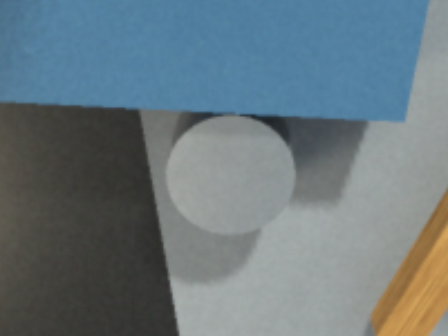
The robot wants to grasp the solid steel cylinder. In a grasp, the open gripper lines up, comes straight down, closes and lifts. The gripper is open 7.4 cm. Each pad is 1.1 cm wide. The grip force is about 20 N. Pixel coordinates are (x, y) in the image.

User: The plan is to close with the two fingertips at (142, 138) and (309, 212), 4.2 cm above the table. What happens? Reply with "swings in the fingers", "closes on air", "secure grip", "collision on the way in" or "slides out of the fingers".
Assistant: closes on air
